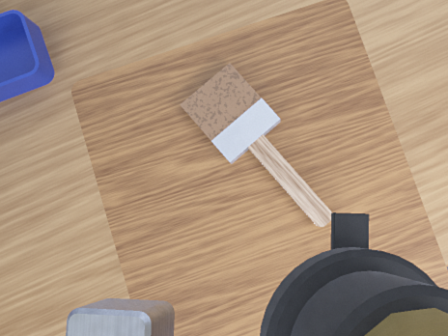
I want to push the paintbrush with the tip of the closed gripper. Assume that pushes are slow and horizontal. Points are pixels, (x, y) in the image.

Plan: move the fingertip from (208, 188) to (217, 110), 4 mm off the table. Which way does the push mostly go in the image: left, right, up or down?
up

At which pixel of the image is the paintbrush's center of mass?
(251, 136)

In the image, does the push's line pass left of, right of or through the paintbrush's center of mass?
Left of it

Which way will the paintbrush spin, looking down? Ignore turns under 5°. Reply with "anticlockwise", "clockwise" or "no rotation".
clockwise
